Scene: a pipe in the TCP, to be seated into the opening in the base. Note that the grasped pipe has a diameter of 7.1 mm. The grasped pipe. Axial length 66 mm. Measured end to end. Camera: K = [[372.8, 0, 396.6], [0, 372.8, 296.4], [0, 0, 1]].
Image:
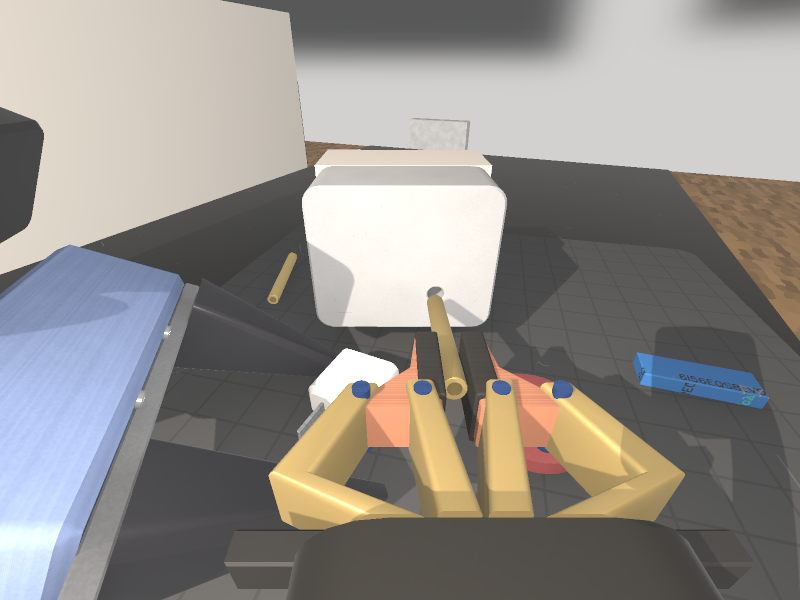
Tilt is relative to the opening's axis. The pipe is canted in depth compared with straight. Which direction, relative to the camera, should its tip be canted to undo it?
Toward the camera
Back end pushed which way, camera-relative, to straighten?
Away from the camera.
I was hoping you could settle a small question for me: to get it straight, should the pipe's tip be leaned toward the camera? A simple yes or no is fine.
Yes
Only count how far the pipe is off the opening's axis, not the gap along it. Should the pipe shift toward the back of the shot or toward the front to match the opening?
Toward the back
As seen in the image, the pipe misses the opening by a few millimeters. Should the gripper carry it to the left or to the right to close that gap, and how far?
To the right, 0.9 mm
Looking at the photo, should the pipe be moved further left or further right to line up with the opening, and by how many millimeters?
Further right, 0.9 mm
